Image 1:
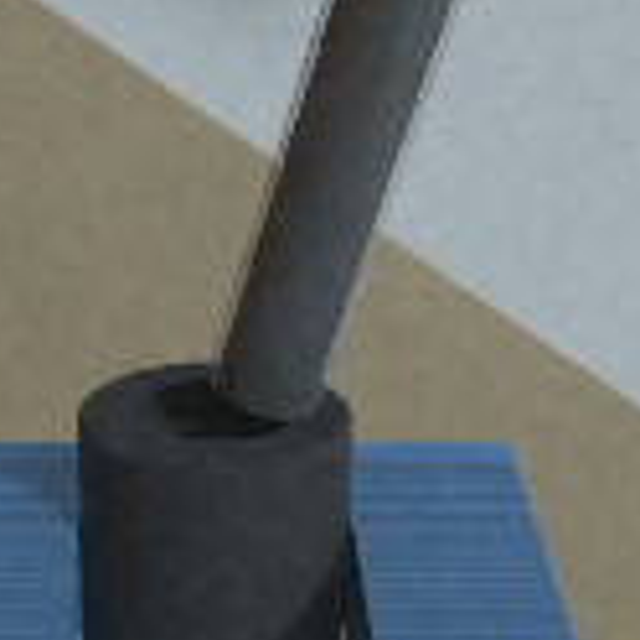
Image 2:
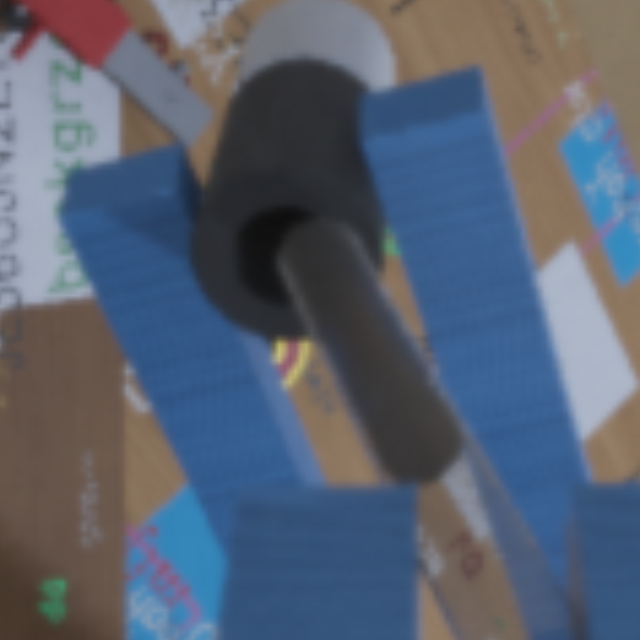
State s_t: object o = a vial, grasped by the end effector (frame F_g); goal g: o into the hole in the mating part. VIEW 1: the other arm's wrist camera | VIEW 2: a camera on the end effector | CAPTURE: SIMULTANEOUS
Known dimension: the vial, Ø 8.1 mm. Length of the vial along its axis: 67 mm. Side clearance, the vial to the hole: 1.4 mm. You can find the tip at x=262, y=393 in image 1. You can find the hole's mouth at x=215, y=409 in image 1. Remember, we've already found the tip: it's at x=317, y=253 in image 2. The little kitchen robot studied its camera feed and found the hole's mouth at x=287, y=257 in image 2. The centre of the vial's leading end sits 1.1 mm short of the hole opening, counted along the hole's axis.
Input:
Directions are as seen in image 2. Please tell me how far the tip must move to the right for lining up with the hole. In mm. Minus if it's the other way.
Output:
-3

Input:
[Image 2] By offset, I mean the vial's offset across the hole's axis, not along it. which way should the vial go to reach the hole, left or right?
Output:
left

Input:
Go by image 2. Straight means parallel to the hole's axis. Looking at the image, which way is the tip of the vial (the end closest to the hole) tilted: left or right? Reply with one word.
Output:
left

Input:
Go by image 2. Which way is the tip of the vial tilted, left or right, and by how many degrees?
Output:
Left, 16 degrees

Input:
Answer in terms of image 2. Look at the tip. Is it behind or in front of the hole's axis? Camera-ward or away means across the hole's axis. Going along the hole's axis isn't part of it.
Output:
In front

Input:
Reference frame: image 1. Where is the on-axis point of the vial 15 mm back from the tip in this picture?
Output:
x=328, y=192

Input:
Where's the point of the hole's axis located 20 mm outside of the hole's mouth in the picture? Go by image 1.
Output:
x=219, y=120

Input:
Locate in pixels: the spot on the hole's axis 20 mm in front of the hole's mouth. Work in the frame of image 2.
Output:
x=271, y=355

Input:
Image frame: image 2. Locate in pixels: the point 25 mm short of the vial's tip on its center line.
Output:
x=381, y=374

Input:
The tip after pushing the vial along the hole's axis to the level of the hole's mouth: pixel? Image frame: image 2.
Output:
x=318, y=248

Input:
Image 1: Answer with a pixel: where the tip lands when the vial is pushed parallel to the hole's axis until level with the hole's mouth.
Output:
x=261, y=408
